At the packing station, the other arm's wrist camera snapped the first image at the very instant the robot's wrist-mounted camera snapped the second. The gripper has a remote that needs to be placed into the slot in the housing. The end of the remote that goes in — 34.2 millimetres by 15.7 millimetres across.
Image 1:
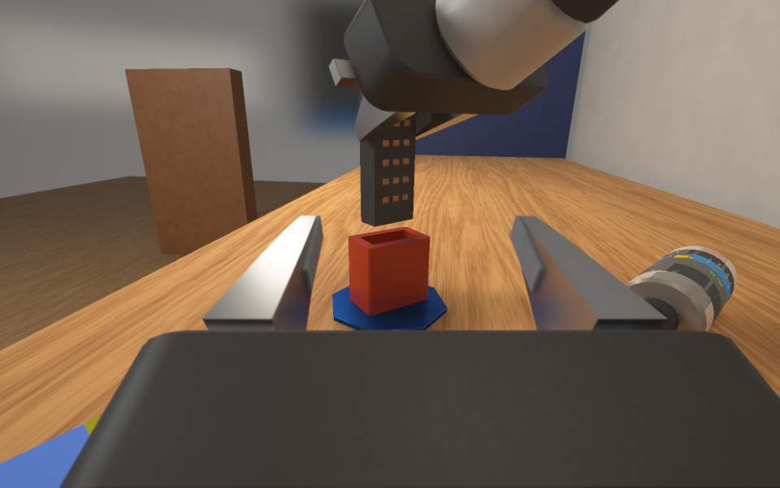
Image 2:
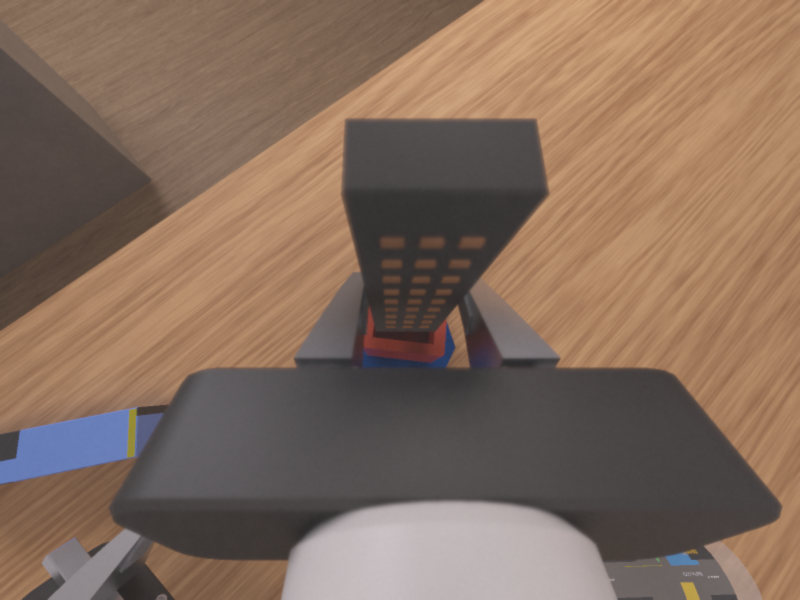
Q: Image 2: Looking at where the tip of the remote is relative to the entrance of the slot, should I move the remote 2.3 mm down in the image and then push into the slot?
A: Not yet. Roll the remote 7° clockwise, as seen from its top. Then make that move, and slide it straight in.
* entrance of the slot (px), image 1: x=389, y=236
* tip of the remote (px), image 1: x=387, y=220
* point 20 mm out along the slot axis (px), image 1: x=389, y=209
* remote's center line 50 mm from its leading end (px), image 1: x=388, y=147
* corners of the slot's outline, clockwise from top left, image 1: x=359, y=237, x=403, y=229, x=418, y=236, x=372, y=244
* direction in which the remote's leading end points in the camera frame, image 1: [-0.01, 0.95, 0.32]
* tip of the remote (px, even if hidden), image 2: x=405, y=318
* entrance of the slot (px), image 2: x=404, y=325
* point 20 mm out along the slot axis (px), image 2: x=406, y=318
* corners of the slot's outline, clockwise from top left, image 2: x=376, y=307, x=436, y=314, x=433, y=344, x=372, y=337
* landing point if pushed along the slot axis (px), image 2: x=404, y=321
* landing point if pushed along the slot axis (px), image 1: x=387, y=235
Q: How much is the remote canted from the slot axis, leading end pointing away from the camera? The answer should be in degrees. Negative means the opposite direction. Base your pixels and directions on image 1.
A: 0
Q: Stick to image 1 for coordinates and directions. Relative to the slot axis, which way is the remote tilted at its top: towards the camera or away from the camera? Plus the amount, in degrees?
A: 0°
